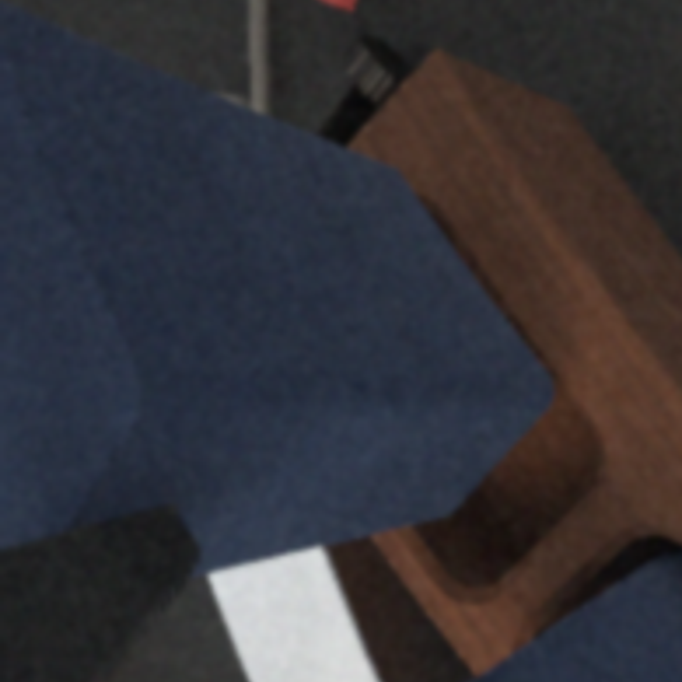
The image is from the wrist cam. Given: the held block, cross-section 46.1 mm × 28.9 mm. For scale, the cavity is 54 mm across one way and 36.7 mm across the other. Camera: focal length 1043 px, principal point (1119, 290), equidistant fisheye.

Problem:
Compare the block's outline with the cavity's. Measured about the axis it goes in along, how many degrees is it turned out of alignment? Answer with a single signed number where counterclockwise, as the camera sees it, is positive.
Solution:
+2 degrees
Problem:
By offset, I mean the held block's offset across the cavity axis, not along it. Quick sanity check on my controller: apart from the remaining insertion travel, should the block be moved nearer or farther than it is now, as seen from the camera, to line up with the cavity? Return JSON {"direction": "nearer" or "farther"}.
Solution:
{"direction": "farther"}
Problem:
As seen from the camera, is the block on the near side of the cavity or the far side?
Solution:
near
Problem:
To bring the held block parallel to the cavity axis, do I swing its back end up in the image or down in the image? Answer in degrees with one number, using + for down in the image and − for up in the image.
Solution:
4
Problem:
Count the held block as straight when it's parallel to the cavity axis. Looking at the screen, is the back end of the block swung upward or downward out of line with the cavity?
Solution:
upward
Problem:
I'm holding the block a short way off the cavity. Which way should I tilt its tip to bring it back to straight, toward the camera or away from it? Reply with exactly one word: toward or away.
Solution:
toward
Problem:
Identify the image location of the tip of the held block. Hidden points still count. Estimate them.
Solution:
(406, 338)
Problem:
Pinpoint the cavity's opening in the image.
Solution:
(431, 400)
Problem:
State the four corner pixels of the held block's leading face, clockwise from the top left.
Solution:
(388, 155), (564, 392), (438, 528), (273, 289)
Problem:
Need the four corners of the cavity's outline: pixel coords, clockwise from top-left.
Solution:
(413, 185), (613, 465), (466, 611), (283, 340)
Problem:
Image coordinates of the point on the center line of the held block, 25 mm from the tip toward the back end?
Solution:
(309, 329)
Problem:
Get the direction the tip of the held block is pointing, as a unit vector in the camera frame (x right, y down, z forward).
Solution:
[-0.14, 0.09, 0.99]
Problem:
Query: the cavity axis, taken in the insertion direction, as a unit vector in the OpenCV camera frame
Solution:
[-0.08, 0.02, 1.00]
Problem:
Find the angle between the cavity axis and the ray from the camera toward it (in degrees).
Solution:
34
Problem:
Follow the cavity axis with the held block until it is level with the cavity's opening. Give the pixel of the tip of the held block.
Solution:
(437, 337)
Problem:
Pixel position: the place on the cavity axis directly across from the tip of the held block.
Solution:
(400, 405)
